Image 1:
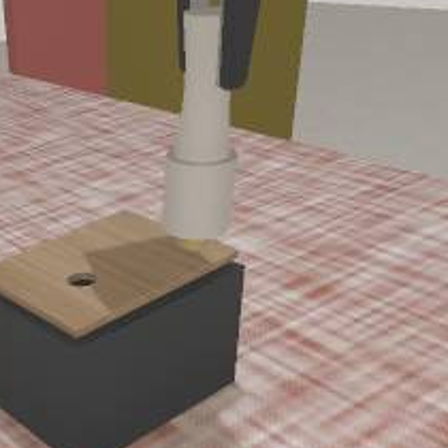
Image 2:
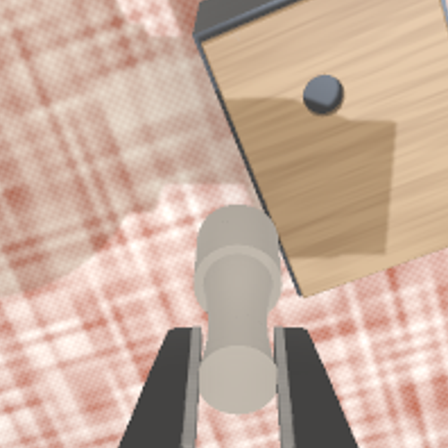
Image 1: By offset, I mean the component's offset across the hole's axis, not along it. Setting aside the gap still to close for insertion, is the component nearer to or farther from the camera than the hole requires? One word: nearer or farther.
nearer
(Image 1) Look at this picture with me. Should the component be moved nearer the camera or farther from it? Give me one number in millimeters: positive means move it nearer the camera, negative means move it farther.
-7 mm
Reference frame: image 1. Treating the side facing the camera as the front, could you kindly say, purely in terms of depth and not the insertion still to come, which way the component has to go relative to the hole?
Toward the back
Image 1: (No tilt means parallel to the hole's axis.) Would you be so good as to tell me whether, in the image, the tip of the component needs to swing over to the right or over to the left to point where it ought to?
It needs to swing 2° over to the right.
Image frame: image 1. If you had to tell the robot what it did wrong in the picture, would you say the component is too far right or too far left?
I'd say it's too far right.
